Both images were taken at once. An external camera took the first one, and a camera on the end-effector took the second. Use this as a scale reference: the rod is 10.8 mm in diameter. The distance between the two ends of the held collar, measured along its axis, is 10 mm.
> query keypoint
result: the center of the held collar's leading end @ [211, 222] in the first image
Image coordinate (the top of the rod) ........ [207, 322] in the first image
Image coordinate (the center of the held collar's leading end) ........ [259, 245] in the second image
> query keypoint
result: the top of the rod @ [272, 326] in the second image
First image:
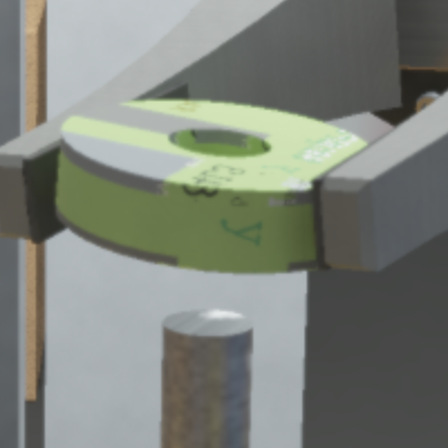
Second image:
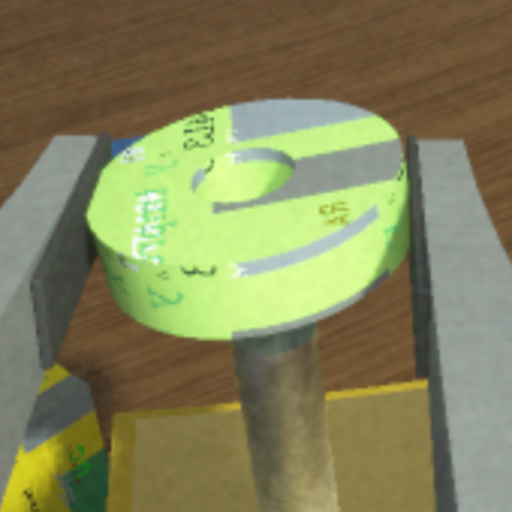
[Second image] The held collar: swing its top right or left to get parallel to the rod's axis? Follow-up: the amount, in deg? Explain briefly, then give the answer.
Lower end at [259, 245]
10 mm back along its center line: [242, 172]
If it were straight, that would be at [250, 172]
The difference has a component of 7.8 px left
At about 8.77 px/mm, that's 7.8 / 8.77 = 0.9 mm
Its top leans asin(0.9 / 10) = 5° that way, so its lower end points right
So: 5° right

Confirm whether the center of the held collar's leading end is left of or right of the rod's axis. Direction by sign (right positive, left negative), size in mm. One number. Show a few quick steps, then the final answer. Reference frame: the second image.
Lower end at [259, 245], rod at [272, 326]
Gap along the axis ≈ 12.3 mm
Pushed straight on, it lands at [270, 326]
Its miss has a component of 1.6 px left
Scale that way ≈ 8.18 px/mm
Offset = 1.6 / 8.18 = 0.2 mm
So: -0.2
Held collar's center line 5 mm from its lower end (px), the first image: [215, 182]
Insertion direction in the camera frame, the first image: [-0.02, 0.97, 0.25]
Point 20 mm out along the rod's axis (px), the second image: [253, 189]
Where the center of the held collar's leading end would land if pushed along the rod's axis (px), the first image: [209, 323]

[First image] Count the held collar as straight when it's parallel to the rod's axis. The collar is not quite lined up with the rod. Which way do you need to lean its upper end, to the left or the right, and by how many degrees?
To the left, 4°

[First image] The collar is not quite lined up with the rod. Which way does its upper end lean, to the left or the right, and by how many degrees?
To the right, 4°

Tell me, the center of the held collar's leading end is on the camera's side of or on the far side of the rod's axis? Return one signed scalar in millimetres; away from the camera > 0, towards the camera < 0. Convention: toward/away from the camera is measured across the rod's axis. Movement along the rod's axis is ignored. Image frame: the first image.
-0.1
